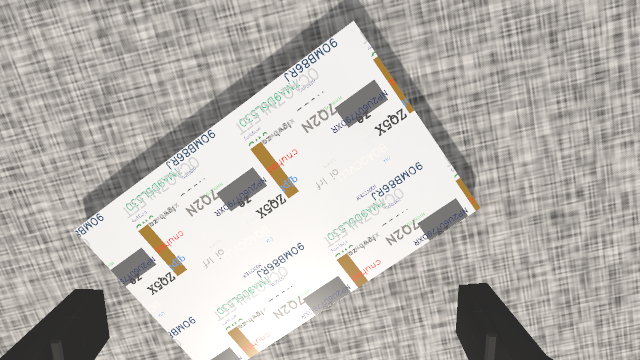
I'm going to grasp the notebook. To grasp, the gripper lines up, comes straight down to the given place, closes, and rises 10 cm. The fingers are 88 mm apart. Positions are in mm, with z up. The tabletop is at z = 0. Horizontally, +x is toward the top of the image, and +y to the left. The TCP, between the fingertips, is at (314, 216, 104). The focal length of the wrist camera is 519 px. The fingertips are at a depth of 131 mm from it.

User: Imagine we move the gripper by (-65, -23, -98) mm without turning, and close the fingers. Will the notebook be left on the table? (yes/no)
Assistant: yes

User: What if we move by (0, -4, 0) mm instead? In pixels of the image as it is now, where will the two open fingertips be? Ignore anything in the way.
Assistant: (124, 313) and (474, 308)

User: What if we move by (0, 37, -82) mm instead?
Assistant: (95, 208) and (313, 205)

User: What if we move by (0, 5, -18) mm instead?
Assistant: (116, 280) and (424, 275)

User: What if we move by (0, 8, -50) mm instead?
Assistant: (140, 237) and (395, 234)

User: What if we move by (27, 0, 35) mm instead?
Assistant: (9, 279) and (520, 271)
